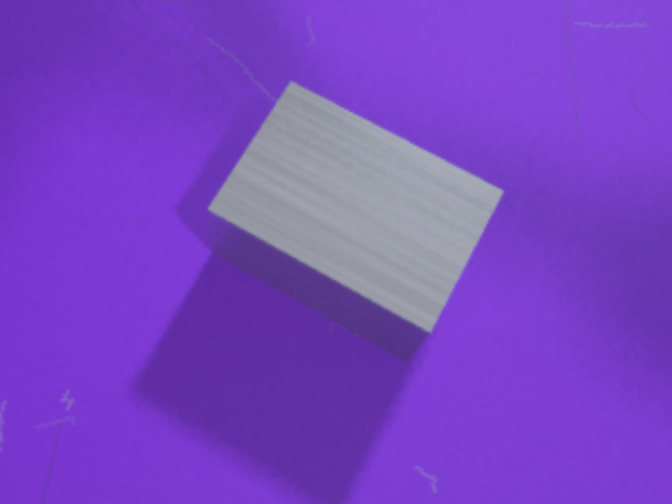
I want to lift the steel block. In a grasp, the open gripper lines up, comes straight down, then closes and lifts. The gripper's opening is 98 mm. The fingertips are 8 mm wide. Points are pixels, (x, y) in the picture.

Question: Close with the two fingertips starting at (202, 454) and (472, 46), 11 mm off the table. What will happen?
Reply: It's held firmly, and lifts cleanly.
